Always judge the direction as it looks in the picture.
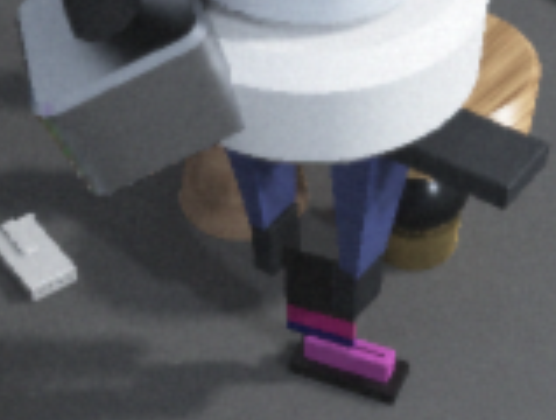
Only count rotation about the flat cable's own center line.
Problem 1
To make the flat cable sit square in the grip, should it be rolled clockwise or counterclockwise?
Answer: clockwise
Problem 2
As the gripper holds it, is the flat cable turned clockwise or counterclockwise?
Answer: counterclockwise
